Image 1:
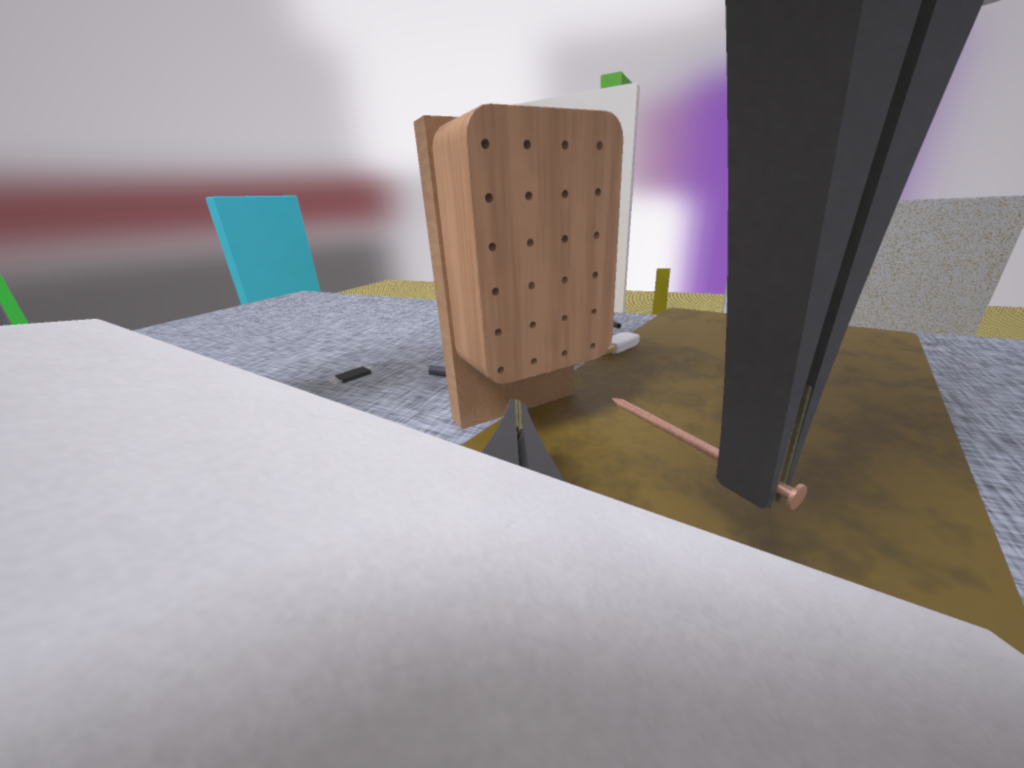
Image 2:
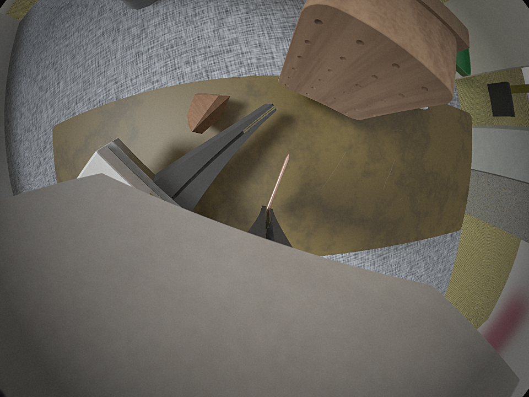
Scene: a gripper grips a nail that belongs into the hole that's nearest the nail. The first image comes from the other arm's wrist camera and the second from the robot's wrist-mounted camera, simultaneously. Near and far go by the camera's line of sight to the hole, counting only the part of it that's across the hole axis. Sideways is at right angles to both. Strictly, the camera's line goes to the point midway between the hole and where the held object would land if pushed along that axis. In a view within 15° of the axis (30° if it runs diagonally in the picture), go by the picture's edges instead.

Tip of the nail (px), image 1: (612, 398)
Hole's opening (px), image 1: (534, 361)
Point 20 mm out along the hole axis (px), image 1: (557, 374)
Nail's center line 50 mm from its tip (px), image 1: (730, 461)
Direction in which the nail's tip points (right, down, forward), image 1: [-0.49, -0.34, 0.80]
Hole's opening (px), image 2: (307, 94)
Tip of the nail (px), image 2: (289, 153)
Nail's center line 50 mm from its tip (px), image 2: (267, 209)
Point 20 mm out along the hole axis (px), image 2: (299, 115)
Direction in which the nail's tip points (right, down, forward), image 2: [0.35, -0.91, -0.22]
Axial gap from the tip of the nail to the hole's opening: 52.4 mm
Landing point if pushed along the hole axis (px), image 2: (311, 95)
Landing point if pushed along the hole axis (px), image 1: (539, 359)
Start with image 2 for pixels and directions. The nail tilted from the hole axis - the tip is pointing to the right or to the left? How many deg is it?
0°
